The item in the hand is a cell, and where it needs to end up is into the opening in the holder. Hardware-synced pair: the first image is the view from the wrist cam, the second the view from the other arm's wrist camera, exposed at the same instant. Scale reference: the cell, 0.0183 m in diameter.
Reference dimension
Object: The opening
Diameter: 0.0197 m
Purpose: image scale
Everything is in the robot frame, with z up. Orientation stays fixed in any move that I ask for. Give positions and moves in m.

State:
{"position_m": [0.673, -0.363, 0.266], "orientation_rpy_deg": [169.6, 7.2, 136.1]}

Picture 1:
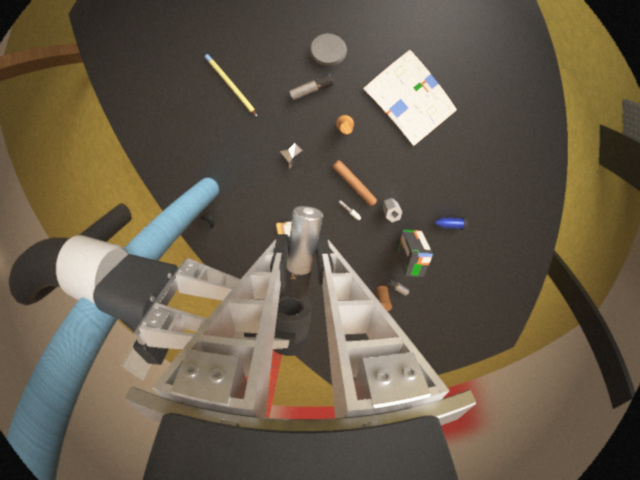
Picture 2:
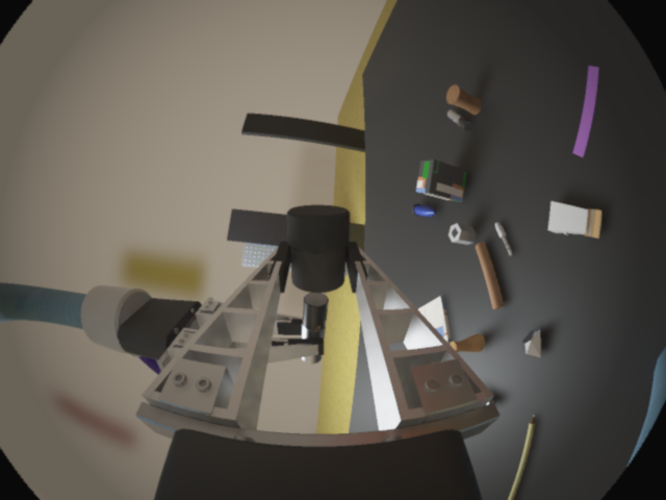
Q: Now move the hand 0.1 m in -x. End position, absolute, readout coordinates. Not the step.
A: [0.573, -0.363, 0.266]
